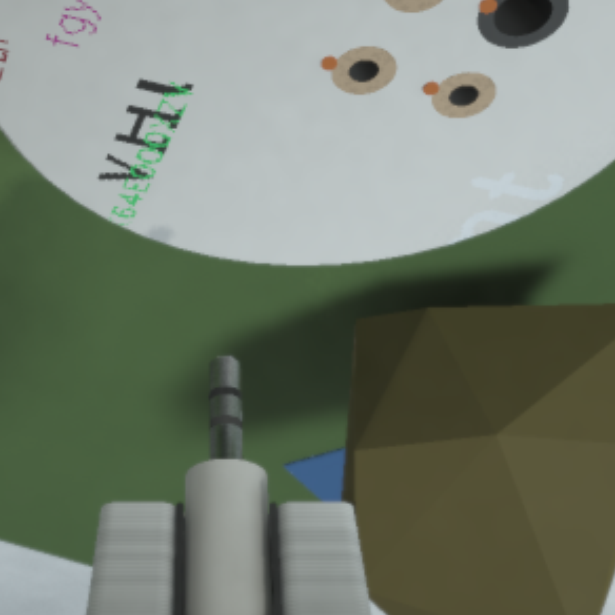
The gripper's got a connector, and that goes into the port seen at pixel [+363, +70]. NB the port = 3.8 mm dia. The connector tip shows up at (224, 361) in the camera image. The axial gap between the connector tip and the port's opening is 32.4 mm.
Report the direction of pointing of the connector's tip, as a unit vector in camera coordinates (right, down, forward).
[0.01, -0.75, 0.66]

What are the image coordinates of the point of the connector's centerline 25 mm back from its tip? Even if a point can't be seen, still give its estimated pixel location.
(227, 583)

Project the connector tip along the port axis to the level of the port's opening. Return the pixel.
(214, 150)

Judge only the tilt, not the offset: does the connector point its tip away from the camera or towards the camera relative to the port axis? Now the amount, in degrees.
0°

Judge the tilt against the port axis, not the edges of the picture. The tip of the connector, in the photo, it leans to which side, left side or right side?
right

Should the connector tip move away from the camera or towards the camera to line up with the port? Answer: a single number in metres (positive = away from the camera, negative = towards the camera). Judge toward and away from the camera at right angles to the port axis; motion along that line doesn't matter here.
-0.0111

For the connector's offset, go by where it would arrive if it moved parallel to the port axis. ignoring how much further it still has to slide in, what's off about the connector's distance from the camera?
it's too far

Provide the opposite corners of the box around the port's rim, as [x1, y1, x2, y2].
[348, 59, 379, 81]
